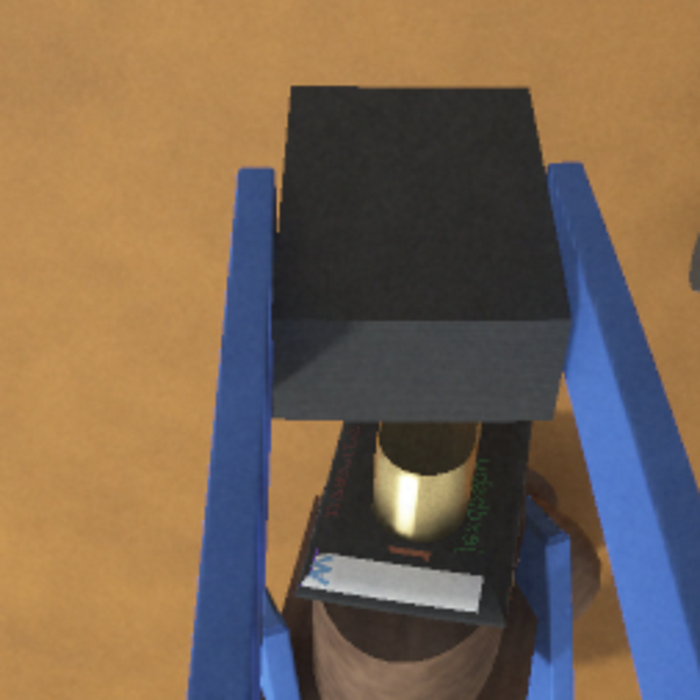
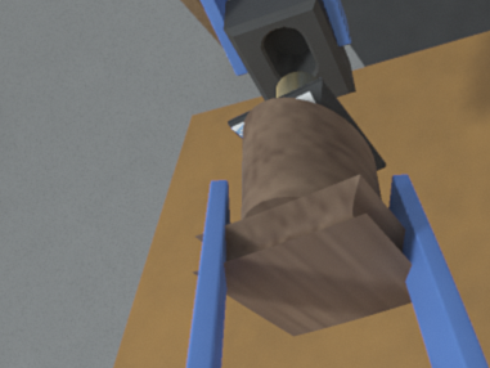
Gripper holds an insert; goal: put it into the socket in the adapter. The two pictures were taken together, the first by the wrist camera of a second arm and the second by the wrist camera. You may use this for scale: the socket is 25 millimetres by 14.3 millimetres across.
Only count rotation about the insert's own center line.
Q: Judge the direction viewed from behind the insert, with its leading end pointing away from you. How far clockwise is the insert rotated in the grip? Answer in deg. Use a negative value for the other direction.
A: -32

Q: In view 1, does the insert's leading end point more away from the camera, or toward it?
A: Toward
